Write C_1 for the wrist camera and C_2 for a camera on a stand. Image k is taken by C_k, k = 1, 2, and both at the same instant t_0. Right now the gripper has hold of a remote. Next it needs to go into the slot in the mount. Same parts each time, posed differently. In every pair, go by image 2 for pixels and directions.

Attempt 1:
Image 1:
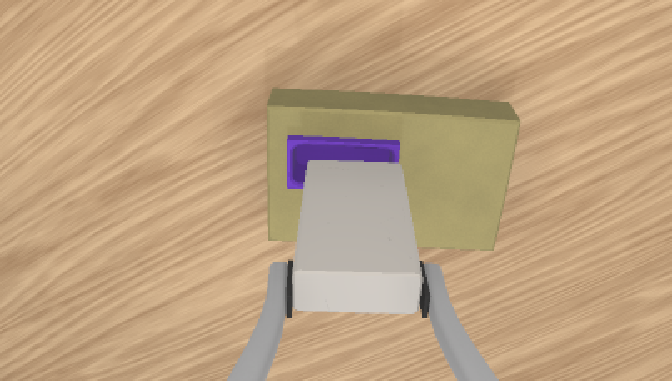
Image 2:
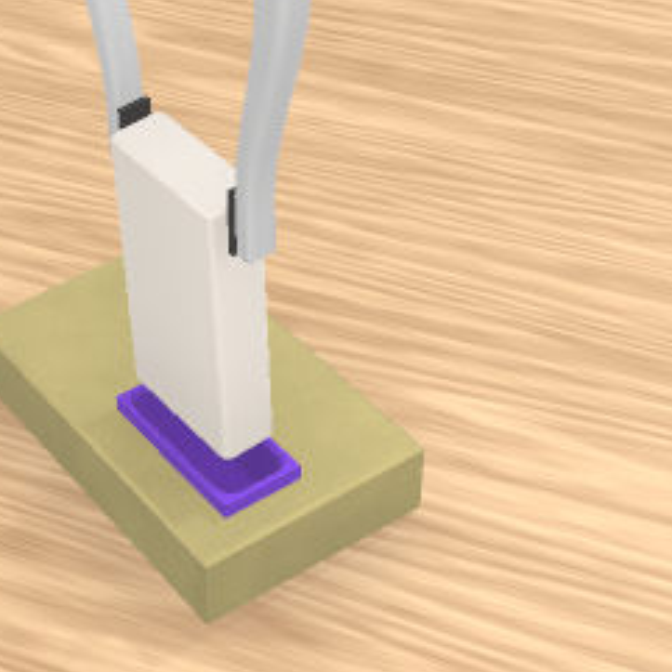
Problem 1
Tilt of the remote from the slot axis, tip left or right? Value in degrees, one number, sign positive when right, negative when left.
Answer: 2.5

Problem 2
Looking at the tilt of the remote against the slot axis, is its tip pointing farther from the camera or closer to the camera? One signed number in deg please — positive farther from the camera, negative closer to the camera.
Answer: 1.6
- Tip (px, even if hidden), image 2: (203, 404)
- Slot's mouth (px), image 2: (206, 429)
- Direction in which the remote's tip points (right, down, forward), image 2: [0.14, 0.75, 0.65]
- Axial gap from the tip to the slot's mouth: 3 mm

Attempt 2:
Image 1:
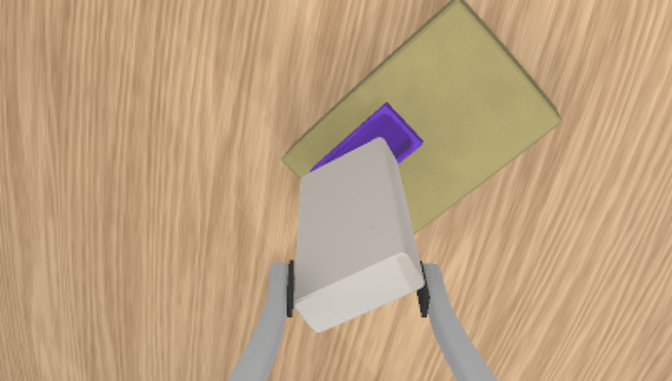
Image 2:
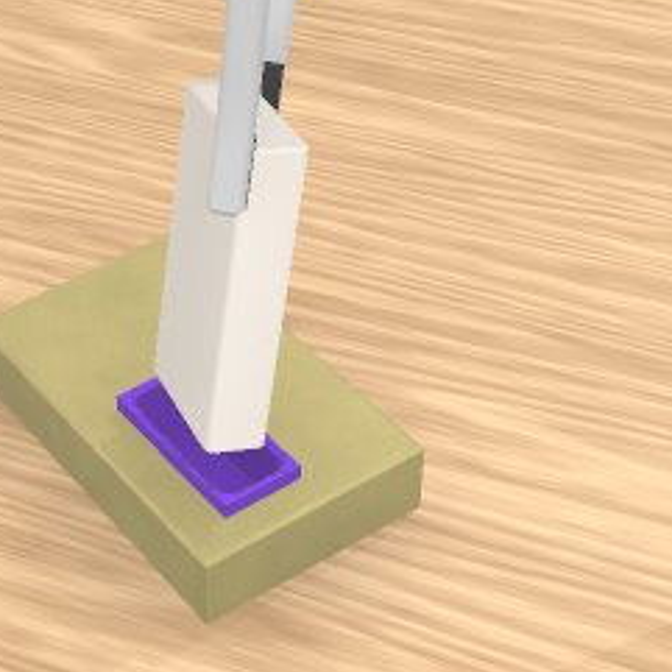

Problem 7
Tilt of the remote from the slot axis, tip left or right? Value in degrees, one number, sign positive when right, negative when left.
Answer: -7.1

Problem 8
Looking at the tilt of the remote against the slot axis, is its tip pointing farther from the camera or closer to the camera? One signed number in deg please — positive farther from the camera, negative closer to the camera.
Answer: -12.2
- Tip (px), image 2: (207, 407)
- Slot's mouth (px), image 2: (206, 429)
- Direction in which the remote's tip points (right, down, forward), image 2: [-0.05, 0.88, 0.47]
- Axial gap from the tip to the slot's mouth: 12 mm

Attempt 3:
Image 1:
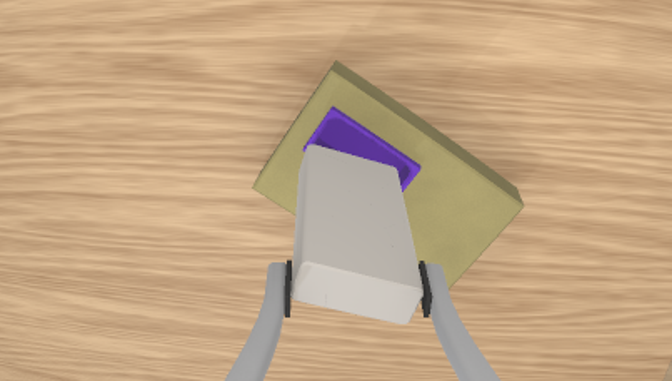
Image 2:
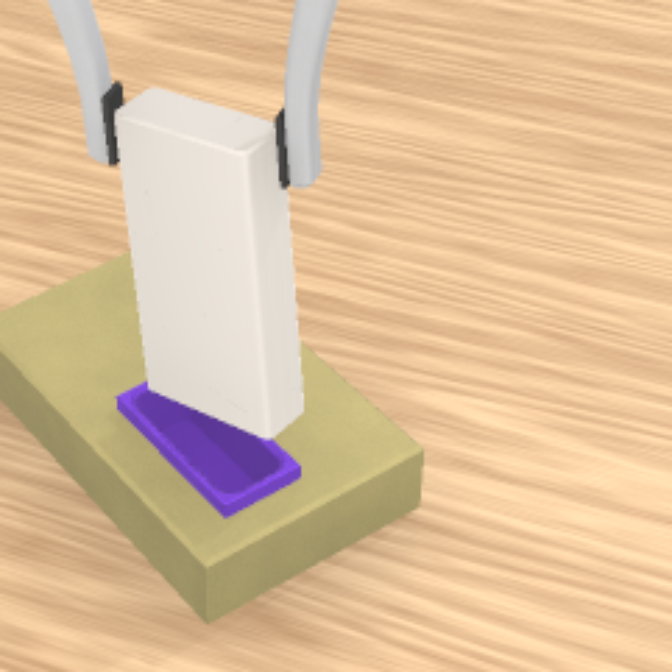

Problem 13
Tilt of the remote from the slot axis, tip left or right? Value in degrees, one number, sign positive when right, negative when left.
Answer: 4.3

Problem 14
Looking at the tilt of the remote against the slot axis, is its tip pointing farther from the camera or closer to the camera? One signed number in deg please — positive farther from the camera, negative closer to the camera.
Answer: -7.6
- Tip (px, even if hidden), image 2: (225, 399)
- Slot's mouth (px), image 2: (206, 429)
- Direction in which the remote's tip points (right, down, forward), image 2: [0.16, 0.84, 0.52]
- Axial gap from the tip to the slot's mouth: 12 mm

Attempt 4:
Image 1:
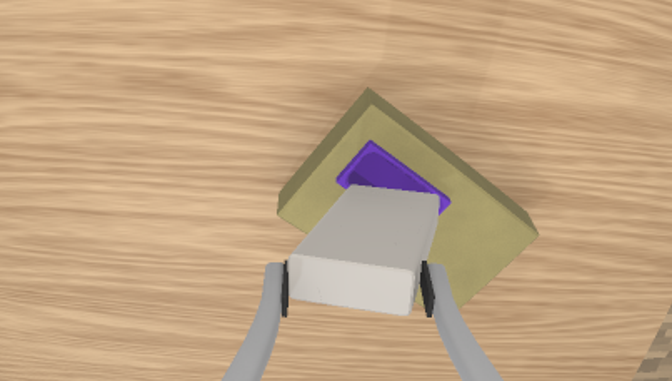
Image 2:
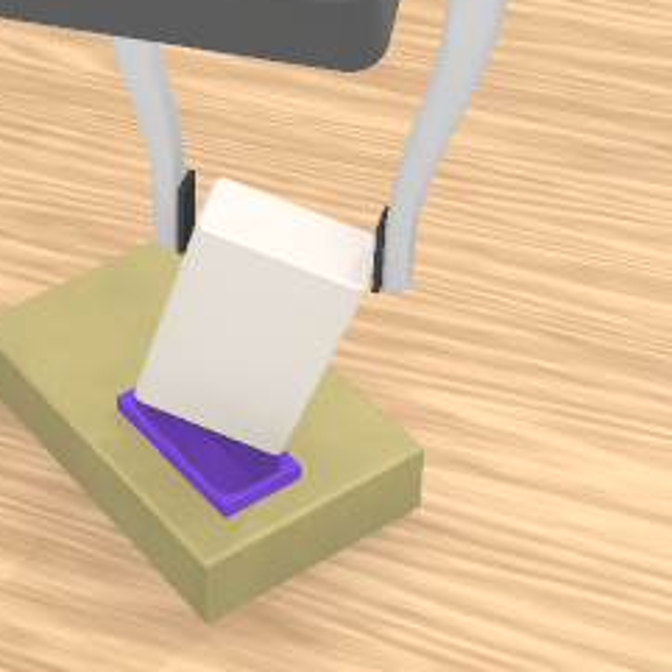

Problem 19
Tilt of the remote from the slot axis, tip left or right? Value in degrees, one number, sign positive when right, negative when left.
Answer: -12.0

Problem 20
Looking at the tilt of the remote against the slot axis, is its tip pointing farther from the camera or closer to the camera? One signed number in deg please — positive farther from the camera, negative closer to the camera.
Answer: 16.7
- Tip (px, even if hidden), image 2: (214, 404)
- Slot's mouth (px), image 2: (206, 429)
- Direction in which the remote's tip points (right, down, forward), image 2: [-0.09, 0.54, 0.84]
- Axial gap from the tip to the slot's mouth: 8 mm
